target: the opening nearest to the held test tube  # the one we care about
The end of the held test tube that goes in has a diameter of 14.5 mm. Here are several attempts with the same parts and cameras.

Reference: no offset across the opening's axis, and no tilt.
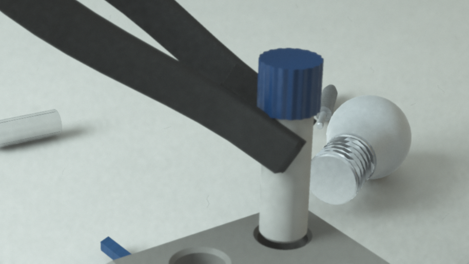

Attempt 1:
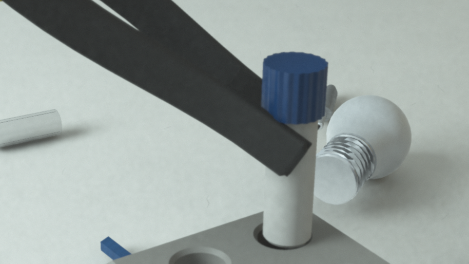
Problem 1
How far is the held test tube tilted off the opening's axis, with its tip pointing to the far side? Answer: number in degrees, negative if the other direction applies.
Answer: 0

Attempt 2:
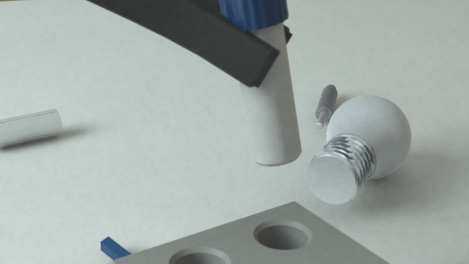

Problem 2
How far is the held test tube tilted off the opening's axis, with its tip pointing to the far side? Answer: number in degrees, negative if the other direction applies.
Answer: -2

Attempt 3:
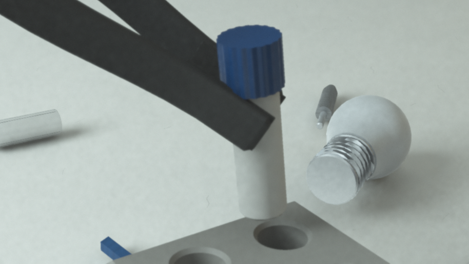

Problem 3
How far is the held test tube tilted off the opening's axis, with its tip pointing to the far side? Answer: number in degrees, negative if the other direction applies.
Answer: 3

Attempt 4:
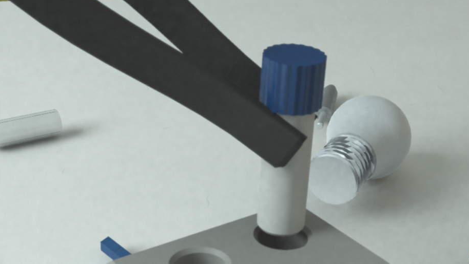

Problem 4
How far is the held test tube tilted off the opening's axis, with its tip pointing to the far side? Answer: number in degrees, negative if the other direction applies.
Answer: 1

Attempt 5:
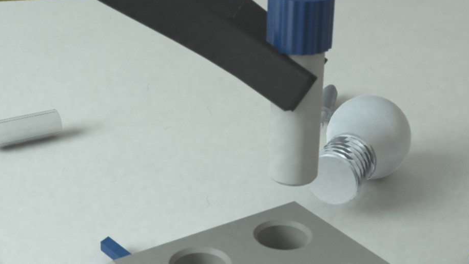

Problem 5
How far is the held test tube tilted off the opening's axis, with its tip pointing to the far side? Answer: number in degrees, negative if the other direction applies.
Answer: 0
